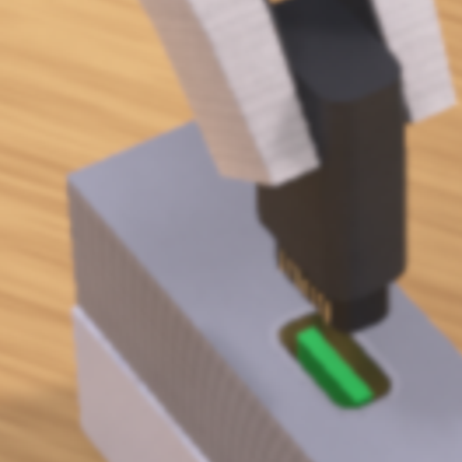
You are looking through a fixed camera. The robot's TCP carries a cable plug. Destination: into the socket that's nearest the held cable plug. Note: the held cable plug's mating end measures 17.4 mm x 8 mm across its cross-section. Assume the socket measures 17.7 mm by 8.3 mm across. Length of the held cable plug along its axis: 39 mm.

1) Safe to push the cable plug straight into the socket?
Yes. It's lined up and straight, so slide it straight in.

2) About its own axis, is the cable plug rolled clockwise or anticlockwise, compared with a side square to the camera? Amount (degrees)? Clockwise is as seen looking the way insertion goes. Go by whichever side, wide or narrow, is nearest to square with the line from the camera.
Anticlockwise, 31°

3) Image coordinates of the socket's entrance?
(334, 360)

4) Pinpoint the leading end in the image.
(332, 286)

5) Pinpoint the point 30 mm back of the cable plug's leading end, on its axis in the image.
(328, 103)

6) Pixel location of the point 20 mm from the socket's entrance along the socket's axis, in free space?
(331, 243)

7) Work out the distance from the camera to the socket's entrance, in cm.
47.2 cm

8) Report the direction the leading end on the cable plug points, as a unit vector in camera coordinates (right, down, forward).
[-0.01, 0.78, 0.62]

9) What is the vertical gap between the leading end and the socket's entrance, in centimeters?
1.3 cm

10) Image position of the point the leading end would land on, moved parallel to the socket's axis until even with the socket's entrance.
(334, 359)

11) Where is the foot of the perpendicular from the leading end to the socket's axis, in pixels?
(332, 287)

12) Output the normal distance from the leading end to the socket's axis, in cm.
0.0 cm

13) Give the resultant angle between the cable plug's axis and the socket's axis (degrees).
0°
